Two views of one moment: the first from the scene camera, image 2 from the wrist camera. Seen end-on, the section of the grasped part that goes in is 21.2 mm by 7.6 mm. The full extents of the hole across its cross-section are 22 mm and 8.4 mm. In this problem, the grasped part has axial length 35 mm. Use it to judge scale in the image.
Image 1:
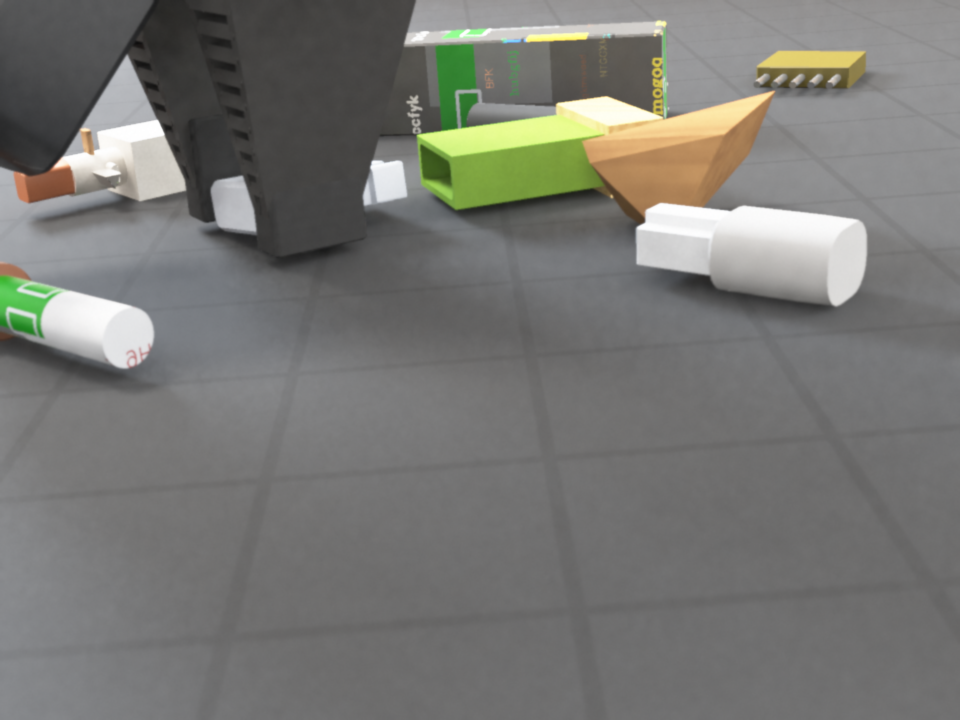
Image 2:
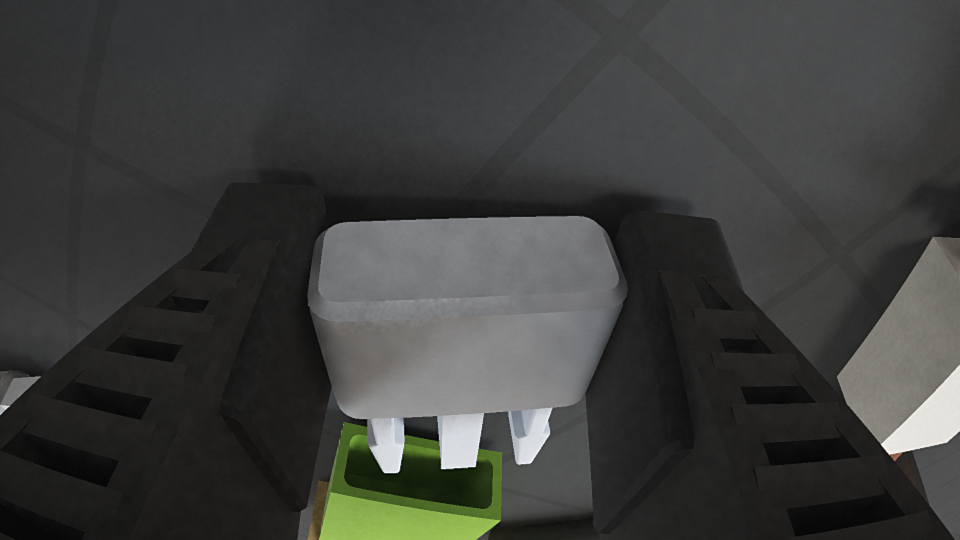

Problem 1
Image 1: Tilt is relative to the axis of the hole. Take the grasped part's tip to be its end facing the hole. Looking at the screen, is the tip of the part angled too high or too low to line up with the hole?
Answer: Too high
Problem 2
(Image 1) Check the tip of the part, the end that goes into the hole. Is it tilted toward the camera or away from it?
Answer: Away from it
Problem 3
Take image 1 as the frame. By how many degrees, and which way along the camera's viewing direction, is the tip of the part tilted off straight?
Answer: 14° away from the camera
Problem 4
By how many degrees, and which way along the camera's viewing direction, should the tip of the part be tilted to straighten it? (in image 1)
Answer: 14° toward the camera
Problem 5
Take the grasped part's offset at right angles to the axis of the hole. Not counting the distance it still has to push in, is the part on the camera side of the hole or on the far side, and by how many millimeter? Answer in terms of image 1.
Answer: On the far side, 2.0 mm.
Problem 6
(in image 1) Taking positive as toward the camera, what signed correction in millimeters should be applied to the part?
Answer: +2.0 mm
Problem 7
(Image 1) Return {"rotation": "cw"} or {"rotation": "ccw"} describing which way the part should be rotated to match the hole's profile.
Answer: {"rotation": "cw"}
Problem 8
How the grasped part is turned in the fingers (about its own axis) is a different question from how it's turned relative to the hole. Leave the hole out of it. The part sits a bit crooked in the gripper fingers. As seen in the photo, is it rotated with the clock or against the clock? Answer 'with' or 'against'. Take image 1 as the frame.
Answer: against
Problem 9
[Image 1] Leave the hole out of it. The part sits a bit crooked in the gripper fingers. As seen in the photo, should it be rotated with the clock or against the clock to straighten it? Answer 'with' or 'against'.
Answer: with
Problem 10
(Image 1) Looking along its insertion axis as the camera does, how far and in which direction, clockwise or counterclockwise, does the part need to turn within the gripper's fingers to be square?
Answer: It needs to turn 9° clockwise in the fingers.
